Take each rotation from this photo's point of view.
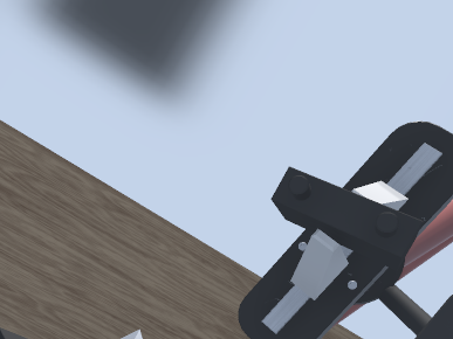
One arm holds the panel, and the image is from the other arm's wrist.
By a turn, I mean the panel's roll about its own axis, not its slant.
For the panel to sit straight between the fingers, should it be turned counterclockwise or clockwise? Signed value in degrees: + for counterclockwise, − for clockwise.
-12
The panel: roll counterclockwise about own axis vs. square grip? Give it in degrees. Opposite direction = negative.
+12
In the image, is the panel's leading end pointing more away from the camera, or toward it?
Toward
